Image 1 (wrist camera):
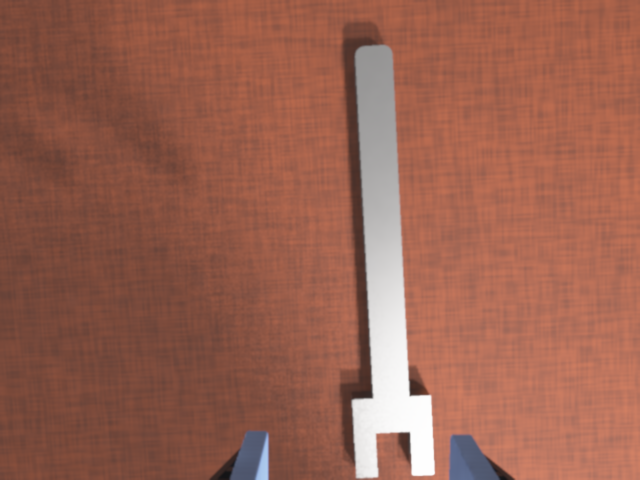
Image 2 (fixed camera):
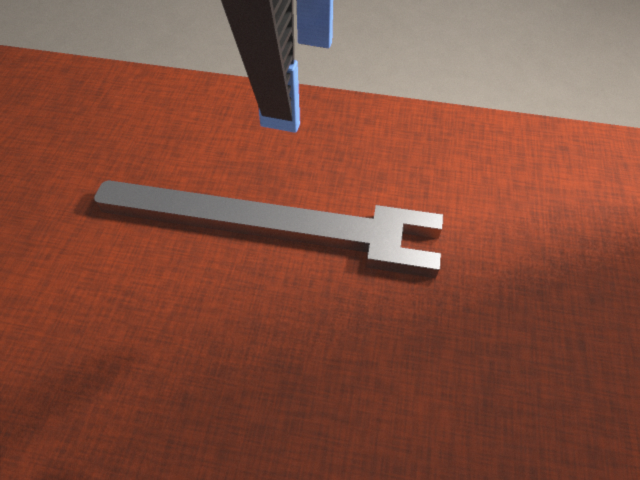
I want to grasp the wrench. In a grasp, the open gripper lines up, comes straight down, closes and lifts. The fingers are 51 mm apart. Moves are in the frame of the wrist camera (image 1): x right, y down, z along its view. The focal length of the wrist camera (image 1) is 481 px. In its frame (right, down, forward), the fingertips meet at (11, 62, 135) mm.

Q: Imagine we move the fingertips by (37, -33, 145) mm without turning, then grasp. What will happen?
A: It's held firmly, and lifts cleanly.
